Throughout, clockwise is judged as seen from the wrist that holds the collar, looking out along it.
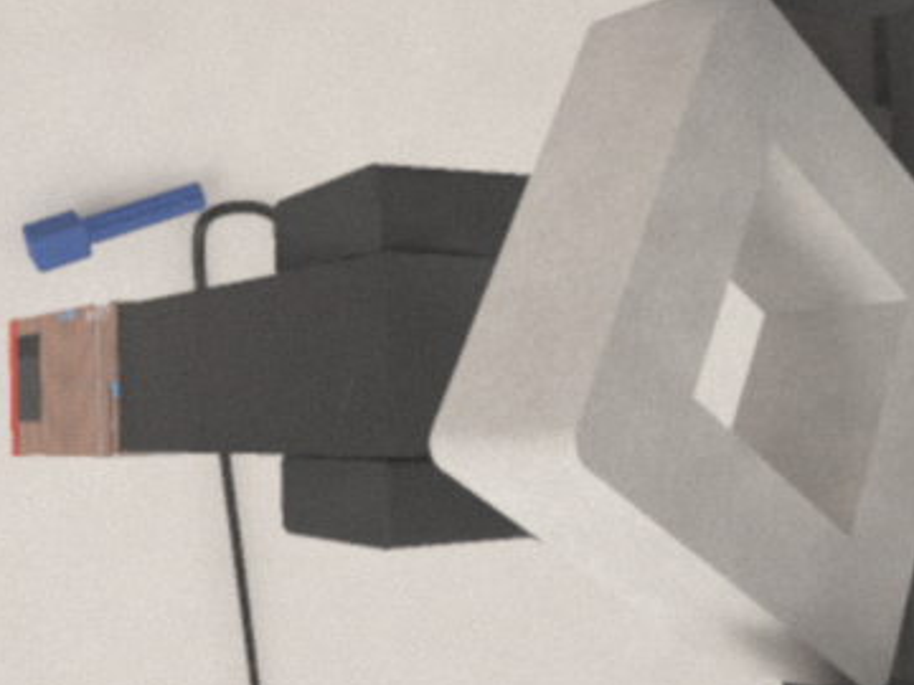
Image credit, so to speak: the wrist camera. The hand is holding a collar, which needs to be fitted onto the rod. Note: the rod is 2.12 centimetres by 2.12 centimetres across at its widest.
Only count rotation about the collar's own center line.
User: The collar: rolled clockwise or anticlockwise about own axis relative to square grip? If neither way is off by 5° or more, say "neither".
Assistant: clockwise
